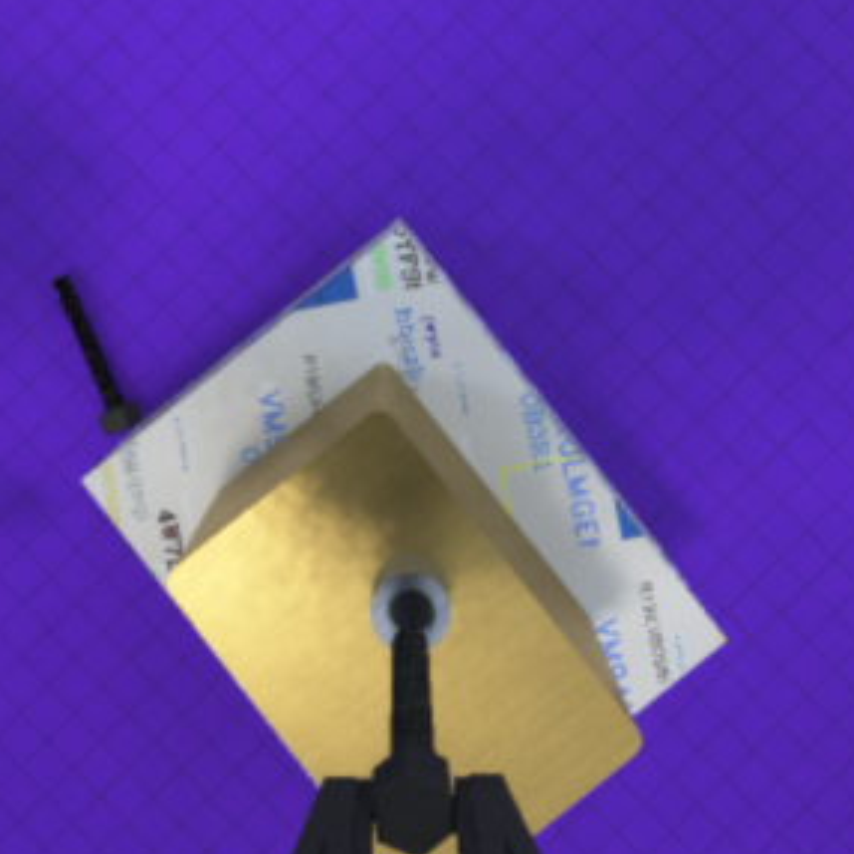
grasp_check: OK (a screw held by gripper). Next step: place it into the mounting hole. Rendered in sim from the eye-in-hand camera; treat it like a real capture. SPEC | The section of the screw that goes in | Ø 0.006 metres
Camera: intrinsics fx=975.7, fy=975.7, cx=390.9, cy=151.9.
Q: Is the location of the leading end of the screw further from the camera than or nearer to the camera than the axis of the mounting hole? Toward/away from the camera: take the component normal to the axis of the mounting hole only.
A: Further
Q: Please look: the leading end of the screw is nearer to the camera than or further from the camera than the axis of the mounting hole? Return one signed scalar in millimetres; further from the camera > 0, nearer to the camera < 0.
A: 4.2
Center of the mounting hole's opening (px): (410,613)
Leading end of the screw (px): (410,643)
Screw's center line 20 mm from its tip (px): (411,710)
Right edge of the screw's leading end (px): (428,642)
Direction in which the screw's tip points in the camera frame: [0.01, 0.04, 1.00]
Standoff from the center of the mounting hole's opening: 1.1 mm
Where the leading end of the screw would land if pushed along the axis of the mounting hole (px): (410,639)
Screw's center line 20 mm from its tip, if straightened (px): (411,711)
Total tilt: 1°
